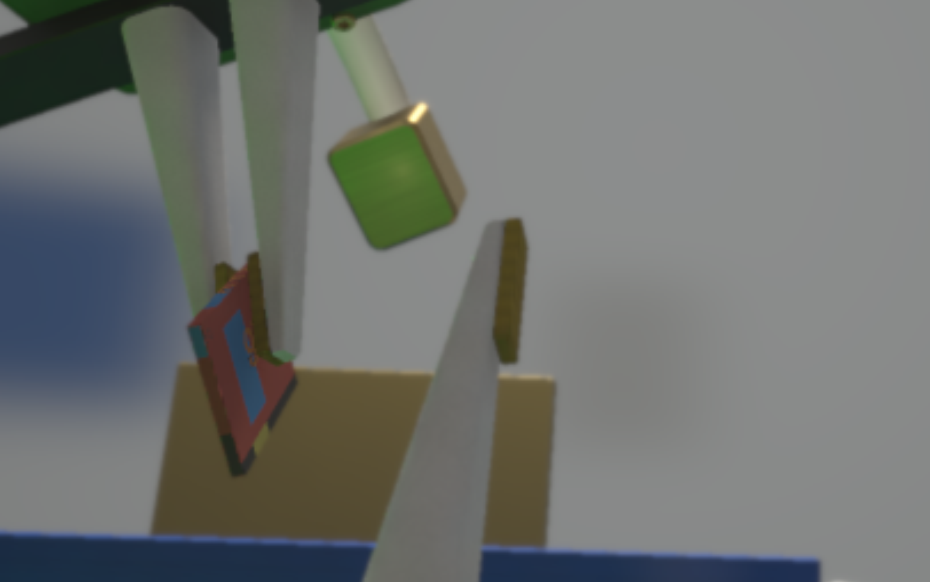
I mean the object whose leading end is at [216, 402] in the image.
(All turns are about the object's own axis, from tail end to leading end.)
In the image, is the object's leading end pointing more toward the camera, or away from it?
toward
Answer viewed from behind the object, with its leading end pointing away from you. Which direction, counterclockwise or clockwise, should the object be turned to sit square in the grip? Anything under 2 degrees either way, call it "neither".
clockwise
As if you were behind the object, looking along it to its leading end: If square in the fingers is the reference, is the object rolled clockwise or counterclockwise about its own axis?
counterclockwise
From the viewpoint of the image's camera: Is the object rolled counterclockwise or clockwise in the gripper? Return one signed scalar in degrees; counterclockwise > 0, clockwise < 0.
-8
